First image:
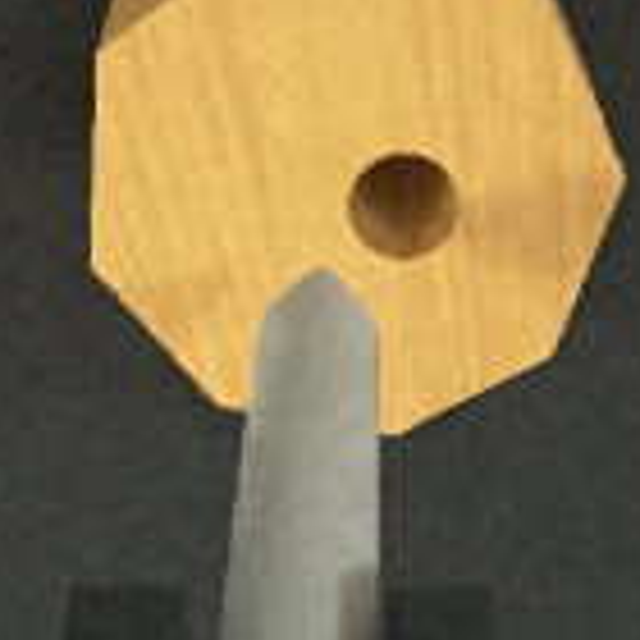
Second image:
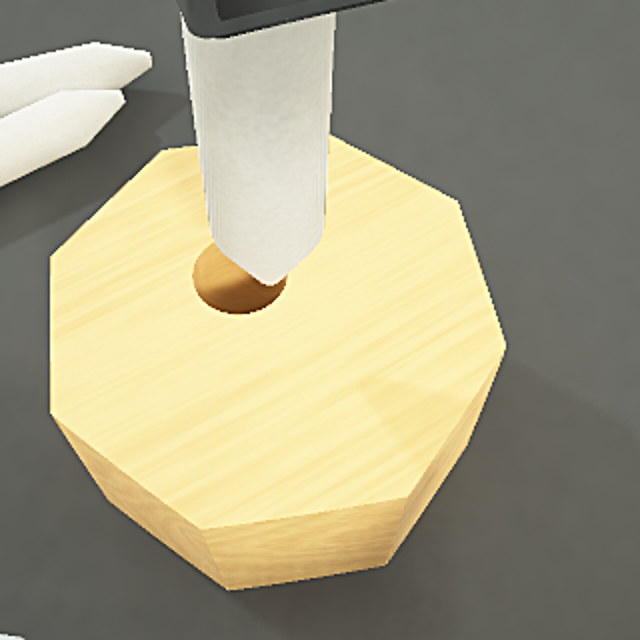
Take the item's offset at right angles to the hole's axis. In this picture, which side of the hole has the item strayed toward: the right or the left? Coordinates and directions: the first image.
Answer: It has strayed toward the left.
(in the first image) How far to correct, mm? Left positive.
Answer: -12 mm
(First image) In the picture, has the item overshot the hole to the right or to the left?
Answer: It has overshot to the left.
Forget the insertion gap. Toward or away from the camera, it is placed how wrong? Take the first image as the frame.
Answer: Too far away from the camera
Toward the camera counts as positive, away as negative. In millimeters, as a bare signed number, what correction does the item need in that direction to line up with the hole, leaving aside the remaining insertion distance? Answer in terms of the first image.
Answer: 1
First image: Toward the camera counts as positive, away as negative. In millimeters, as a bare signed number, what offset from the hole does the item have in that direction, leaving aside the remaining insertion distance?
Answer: -1
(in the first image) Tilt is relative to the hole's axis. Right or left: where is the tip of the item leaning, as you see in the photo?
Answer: right
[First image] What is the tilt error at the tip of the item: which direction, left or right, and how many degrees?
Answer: Right, 3°
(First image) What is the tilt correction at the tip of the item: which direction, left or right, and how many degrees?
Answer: Left, 3°
